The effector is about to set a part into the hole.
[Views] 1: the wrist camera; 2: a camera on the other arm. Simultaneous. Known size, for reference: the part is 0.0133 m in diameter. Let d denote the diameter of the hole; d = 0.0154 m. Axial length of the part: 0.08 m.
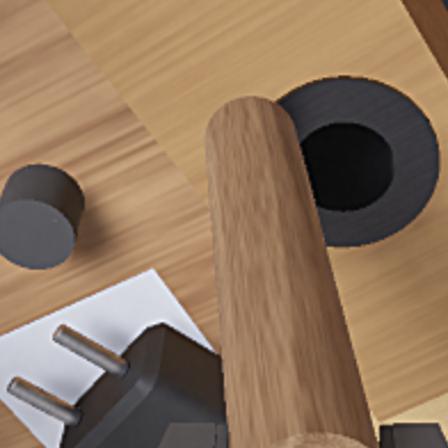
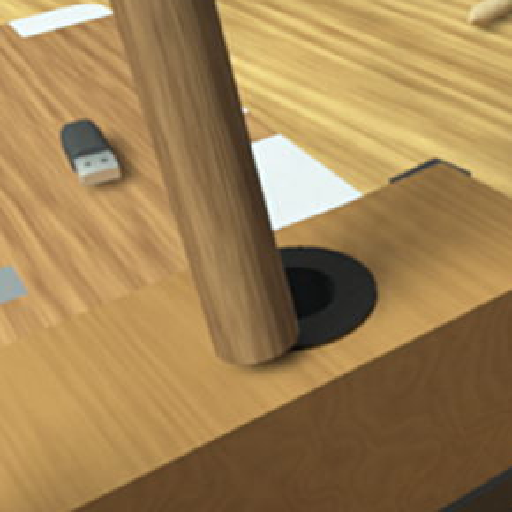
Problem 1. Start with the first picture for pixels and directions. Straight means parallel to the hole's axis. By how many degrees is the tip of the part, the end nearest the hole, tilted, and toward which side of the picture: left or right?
6.0° to the left
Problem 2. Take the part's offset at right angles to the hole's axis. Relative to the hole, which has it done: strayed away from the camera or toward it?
toward
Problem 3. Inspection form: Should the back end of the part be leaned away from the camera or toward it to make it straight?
The back end should be leaned 7.2° away from the camera.
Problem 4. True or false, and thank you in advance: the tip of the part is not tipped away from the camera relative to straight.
False
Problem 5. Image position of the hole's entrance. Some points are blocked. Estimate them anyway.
(343, 168)
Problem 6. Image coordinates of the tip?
(250, 140)
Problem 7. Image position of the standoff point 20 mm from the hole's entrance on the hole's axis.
(347, 244)
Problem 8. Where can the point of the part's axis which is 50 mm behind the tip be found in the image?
(281, 317)
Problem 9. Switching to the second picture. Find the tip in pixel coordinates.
(256, 339)
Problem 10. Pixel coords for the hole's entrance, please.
(290, 292)
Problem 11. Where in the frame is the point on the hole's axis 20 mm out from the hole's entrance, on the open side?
(278, 187)
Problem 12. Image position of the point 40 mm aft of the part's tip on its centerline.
(188, 94)
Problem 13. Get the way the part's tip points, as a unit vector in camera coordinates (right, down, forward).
[0.22, 0.87, 0.45]
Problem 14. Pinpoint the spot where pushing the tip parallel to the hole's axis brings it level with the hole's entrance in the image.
(257, 346)
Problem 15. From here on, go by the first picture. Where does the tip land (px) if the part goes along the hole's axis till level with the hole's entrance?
(250, 136)
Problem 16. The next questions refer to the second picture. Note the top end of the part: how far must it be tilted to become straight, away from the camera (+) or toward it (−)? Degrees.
-6.5°
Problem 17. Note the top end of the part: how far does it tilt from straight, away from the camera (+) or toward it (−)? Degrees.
6.5°
